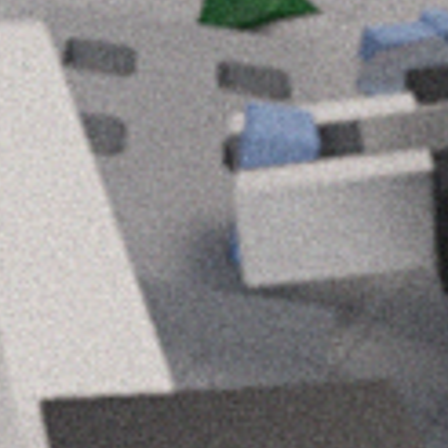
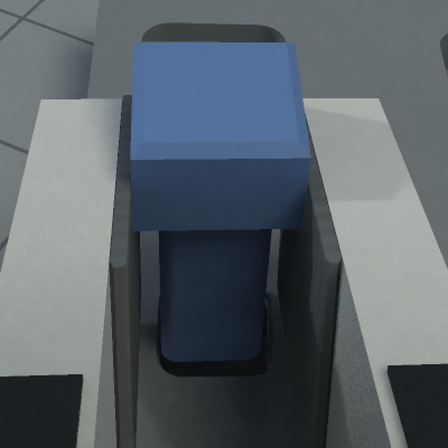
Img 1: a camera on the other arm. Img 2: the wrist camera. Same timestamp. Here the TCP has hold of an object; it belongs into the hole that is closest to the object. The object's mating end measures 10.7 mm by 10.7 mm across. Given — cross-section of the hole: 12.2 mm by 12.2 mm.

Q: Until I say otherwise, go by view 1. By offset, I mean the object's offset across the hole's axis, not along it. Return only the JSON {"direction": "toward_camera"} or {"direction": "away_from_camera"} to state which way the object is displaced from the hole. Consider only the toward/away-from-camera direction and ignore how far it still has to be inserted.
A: {"direction": "toward_camera"}
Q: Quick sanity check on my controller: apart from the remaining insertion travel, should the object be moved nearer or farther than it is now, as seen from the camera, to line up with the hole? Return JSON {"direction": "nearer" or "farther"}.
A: {"direction": "farther"}
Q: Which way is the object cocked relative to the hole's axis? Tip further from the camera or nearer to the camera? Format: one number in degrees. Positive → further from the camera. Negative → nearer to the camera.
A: 0
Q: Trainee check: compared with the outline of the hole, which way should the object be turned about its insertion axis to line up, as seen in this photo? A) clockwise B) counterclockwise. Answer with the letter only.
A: A
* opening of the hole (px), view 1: [256, 253]
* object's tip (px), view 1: [253, 254]
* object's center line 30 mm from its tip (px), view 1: [278, 138]
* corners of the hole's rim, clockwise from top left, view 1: [230, 234], [282, 242], [283, 272], [229, 264]
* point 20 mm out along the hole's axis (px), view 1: [272, 177]
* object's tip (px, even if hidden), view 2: [209, 322]
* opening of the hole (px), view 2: [215, 327]
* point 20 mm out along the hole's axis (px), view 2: [220, 206]
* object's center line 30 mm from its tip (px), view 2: [217, 126]
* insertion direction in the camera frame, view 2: [-0.06, 0.71, 0.70]
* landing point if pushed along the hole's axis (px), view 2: [209, 322]
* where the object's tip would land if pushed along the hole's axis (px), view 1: [253, 254]
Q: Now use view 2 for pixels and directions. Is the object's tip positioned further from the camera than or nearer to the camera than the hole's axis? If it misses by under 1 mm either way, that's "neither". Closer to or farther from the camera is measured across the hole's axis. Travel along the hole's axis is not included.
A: neither
